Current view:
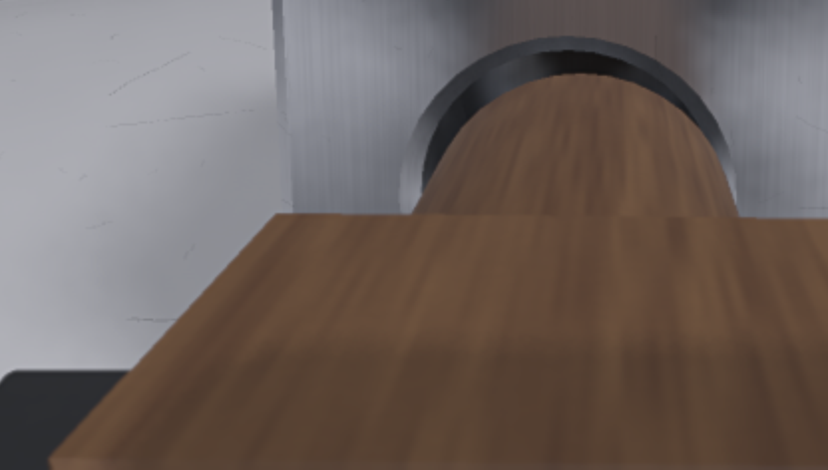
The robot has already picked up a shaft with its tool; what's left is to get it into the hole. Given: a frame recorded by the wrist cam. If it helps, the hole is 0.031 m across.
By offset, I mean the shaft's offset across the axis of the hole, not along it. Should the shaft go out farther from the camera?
No
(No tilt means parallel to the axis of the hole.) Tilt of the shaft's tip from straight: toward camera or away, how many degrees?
Away, 6.0°
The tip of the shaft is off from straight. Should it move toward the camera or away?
toward
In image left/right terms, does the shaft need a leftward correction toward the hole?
Yes
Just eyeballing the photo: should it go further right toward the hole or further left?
It should go further left.
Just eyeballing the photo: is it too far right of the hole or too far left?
It's too far right.
